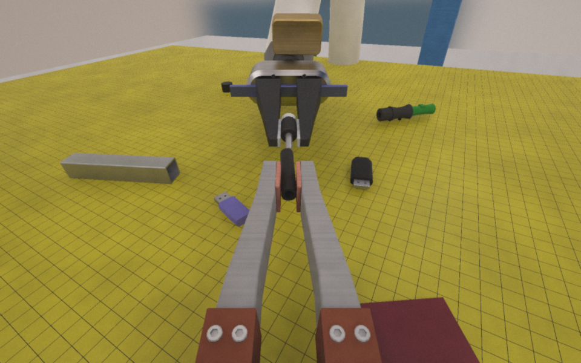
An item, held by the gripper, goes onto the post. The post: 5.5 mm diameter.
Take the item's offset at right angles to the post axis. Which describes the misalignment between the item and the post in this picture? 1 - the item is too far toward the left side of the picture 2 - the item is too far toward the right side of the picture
1
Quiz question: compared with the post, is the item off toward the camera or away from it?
Toward it
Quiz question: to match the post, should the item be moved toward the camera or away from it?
Away from it
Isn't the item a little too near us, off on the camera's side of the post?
Yes
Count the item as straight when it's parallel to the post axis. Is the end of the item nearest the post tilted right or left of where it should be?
left
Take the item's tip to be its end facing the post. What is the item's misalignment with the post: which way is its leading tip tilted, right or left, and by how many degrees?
Left, 2 degrees
